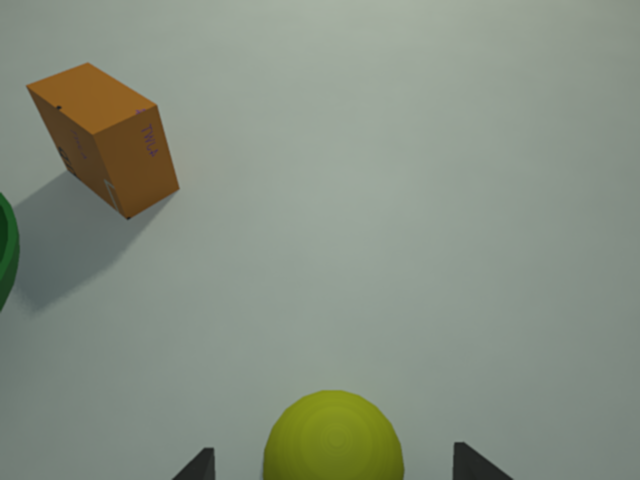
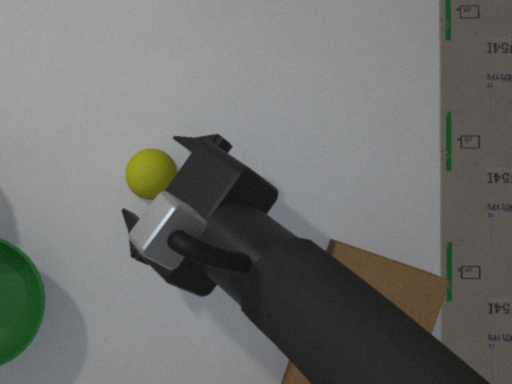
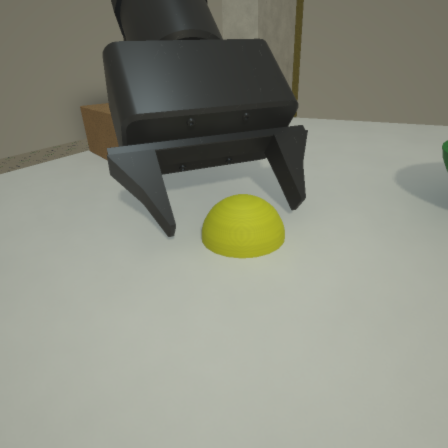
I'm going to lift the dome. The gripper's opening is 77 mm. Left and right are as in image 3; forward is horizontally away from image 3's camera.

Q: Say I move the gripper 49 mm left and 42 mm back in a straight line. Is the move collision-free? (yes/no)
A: no
